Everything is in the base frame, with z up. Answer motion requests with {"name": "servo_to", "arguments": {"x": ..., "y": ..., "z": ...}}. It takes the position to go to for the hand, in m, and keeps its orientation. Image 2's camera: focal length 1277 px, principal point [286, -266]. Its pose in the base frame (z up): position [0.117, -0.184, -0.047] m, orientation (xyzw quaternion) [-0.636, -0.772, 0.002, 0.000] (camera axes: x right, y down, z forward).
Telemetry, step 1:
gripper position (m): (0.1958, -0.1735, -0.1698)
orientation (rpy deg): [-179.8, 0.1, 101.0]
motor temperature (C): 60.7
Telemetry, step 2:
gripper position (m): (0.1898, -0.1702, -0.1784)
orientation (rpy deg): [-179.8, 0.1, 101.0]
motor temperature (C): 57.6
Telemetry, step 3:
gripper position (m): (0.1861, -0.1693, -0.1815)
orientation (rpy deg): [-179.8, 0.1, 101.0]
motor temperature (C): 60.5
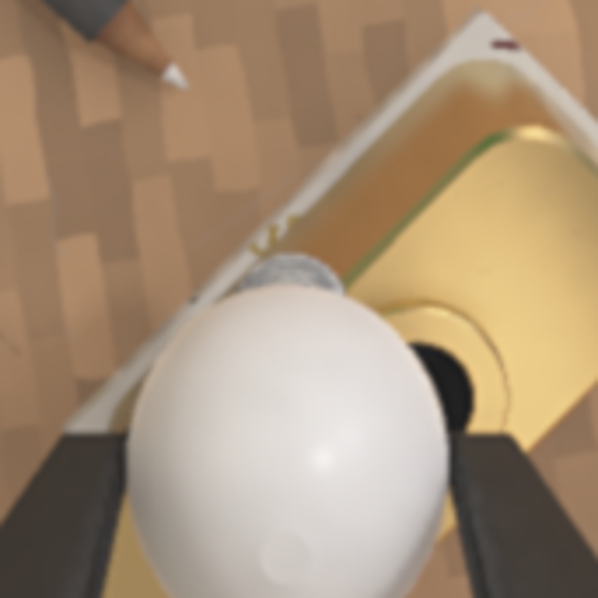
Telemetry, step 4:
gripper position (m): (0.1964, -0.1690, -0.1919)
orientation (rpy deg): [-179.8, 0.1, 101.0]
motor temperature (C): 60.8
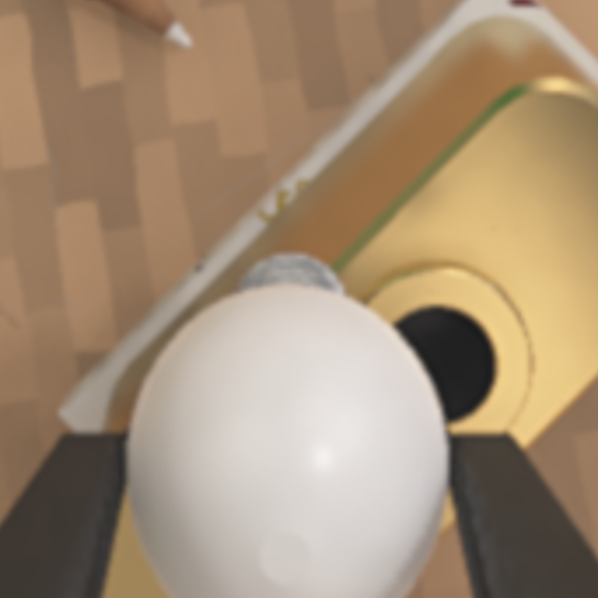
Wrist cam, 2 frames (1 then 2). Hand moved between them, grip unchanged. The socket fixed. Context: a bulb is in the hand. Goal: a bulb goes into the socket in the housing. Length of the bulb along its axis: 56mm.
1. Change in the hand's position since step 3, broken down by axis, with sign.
(0.0103, 0.0003, -0.0104)
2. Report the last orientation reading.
[-179.8, 0.1, 101.0]
